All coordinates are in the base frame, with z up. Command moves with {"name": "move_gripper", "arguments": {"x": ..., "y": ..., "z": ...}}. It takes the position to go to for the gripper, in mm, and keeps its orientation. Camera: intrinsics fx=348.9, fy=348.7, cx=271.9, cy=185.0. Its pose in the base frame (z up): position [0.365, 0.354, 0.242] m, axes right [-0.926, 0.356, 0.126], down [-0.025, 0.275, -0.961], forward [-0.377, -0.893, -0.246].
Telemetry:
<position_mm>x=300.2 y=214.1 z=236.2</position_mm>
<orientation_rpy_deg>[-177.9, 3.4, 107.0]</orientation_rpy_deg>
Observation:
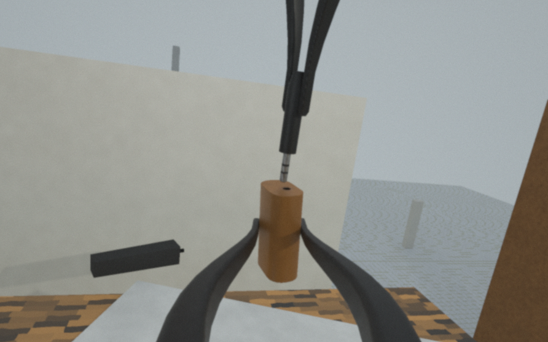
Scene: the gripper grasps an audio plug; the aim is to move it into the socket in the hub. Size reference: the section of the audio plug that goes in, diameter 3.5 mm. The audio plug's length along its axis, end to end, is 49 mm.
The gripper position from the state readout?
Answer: x=300.2 y=214.1 z=236.2
